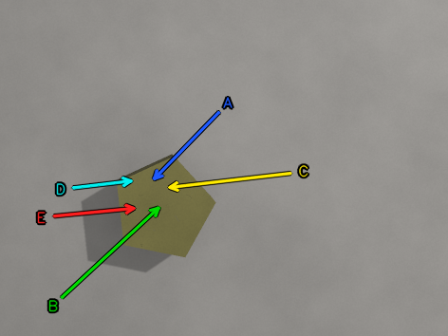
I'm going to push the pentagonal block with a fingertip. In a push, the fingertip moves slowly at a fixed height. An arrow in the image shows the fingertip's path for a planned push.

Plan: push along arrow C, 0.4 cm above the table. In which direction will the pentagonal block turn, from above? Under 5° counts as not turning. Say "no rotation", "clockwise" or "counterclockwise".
counterclockwise
